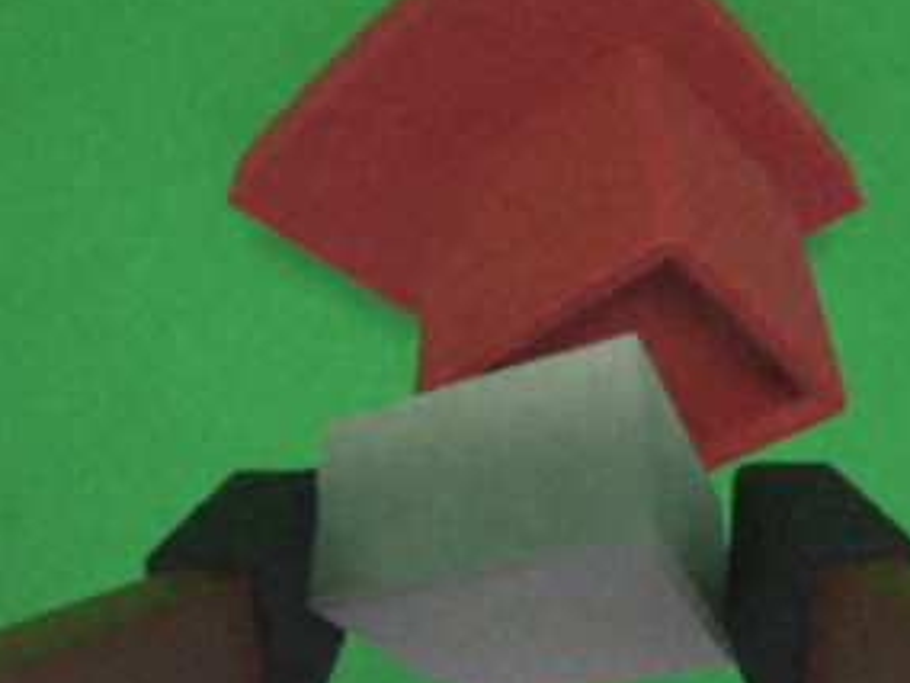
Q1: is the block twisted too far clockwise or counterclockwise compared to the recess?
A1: clockwise
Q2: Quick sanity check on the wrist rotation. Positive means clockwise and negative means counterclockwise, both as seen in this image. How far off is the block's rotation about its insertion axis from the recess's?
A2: 19°
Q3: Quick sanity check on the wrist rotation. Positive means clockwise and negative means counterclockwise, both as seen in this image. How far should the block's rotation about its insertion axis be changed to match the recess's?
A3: -19°
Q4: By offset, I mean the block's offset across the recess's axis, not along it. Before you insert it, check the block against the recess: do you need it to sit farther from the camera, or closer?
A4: Farther
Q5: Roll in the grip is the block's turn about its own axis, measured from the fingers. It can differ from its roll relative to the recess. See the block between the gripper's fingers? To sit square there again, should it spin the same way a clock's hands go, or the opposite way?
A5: It should spin the same way as a clock's hands, by 23°.
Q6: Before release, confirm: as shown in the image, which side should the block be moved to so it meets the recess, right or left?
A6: Right
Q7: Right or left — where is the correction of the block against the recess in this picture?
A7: Right
